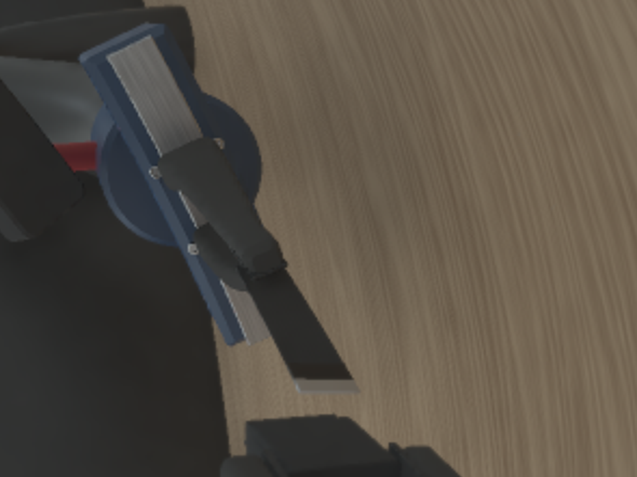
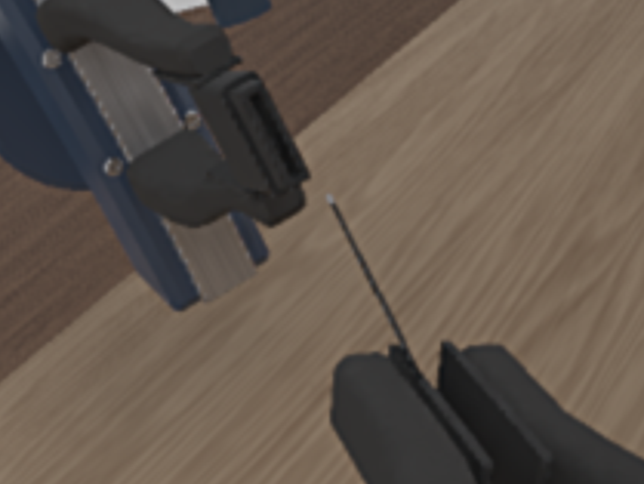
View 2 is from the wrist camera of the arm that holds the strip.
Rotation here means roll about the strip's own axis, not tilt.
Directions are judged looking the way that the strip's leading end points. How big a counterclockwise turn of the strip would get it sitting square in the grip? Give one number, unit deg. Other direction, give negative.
-28
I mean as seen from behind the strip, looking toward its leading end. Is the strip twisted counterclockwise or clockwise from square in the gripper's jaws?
Counterclockwise
